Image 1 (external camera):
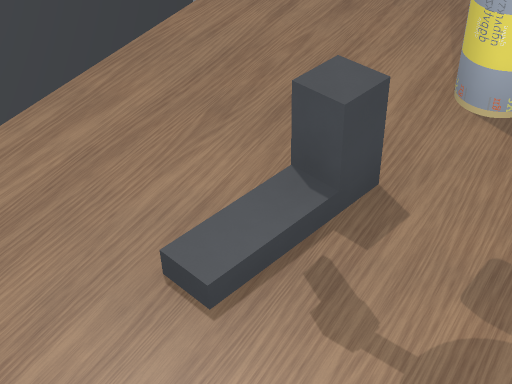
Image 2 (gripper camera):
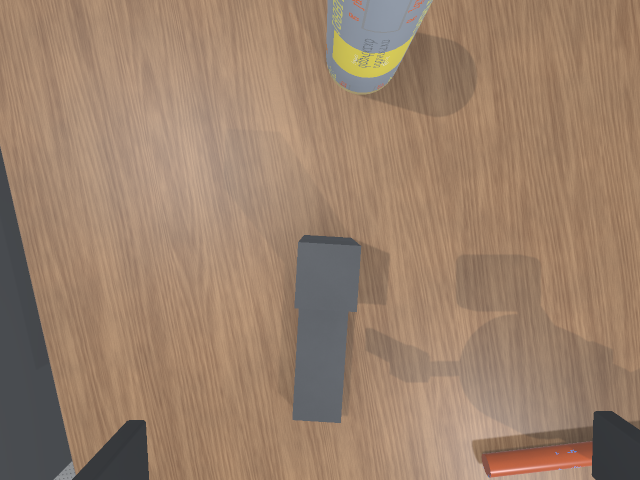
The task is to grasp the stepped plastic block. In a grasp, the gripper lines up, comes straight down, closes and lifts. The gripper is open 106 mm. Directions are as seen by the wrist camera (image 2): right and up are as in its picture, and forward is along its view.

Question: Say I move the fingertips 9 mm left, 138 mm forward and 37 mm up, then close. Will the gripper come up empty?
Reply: No

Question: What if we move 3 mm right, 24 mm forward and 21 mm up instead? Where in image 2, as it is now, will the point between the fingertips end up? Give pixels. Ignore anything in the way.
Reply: (368, 333)

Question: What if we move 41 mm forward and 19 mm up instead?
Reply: (353, 328)
